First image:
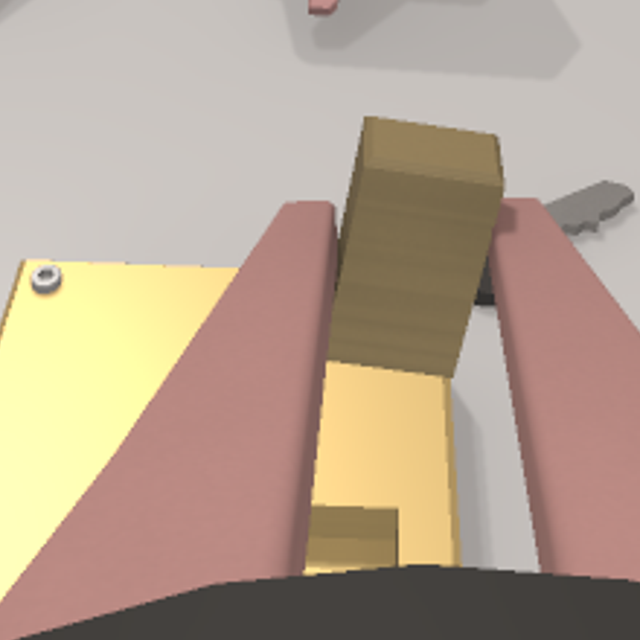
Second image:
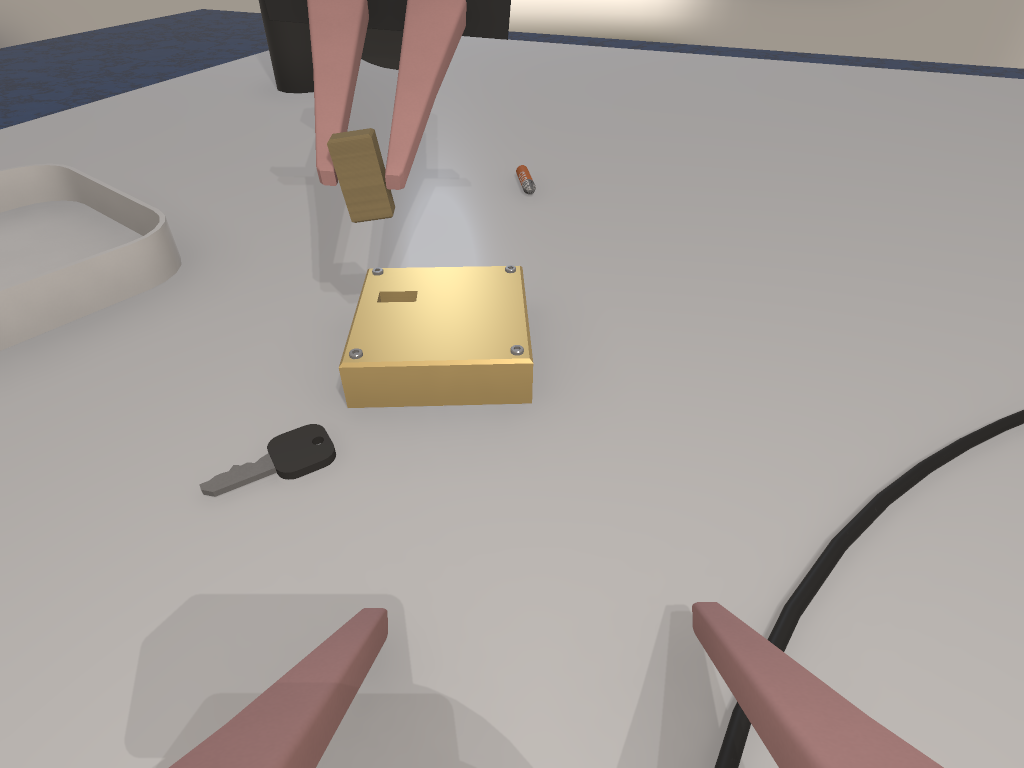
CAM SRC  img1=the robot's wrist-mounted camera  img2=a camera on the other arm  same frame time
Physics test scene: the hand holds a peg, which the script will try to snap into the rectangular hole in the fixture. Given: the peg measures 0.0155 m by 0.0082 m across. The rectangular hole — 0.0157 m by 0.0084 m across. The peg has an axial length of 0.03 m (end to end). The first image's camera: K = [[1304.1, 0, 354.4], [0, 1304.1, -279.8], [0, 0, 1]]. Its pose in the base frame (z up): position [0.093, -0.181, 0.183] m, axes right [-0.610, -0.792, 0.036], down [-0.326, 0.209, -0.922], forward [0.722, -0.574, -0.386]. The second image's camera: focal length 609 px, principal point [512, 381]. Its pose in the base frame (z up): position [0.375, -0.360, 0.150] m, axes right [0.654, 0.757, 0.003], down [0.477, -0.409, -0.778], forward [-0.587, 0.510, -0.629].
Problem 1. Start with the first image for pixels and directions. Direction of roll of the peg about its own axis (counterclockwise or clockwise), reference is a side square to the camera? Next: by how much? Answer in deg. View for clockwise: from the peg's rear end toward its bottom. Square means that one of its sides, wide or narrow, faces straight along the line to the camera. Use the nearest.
12° counterclockwise
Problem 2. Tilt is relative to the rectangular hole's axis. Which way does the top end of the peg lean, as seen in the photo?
Right
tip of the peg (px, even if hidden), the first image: [385, 346]
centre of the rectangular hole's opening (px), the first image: [337, 536]
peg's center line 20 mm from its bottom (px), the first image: [417, 216]
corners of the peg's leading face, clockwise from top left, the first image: [330, 316], [441, 332], [443, 376], [328, 360]
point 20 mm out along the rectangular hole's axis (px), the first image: [342, 426]
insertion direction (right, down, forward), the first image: [-0.04, 0.92, 0.39]
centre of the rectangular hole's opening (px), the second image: [397, 296]
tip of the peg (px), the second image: [374, 216]
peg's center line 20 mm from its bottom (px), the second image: [358, 163]
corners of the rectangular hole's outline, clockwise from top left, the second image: [379, 291], [417, 291], [416, 301], [376, 302]
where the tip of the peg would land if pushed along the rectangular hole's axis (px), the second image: [386, 296]
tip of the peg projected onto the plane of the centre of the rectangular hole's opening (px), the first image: [373, 541]
